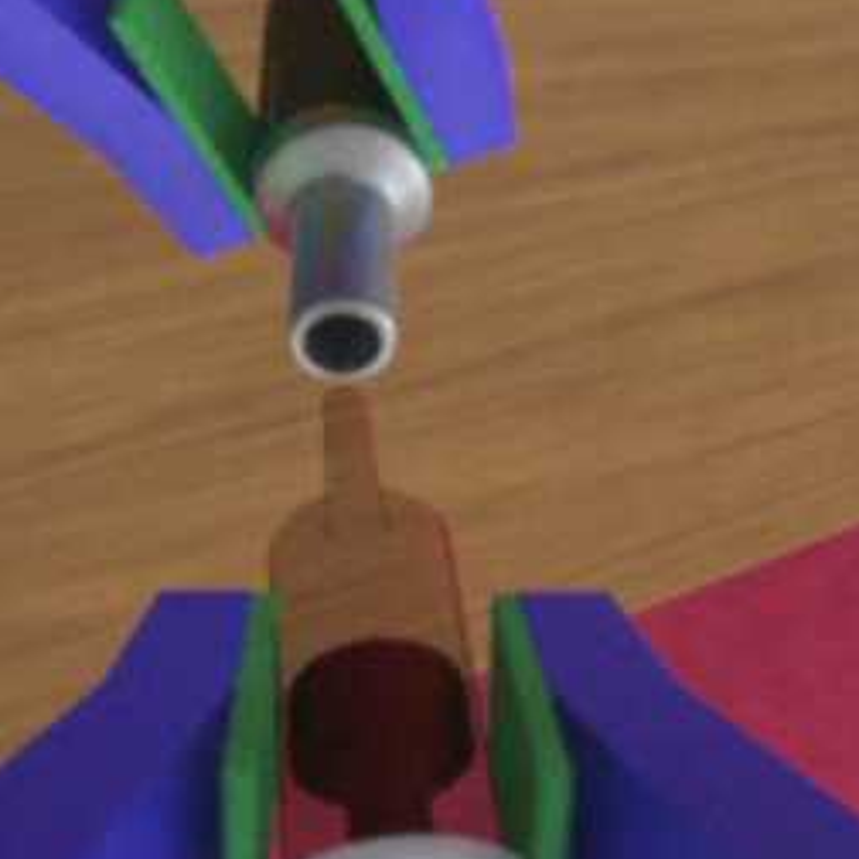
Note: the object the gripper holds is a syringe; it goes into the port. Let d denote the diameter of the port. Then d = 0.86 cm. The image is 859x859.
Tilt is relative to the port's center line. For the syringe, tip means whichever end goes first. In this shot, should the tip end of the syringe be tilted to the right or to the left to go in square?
It should be tilted to the right.

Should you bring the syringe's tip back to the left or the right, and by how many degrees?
The right, 4°

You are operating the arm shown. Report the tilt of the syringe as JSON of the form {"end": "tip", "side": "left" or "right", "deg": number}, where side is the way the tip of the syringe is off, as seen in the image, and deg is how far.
{"end": "tip", "side": "left", "deg": 4}

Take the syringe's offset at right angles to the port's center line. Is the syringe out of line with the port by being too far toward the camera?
No

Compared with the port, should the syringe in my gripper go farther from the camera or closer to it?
It should go closer to the camera.

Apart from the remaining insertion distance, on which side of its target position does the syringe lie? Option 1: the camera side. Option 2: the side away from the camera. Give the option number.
2

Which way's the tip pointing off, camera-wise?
Away from the camera.

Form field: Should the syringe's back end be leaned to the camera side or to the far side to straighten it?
The back end should be leaned 5° to the far side.
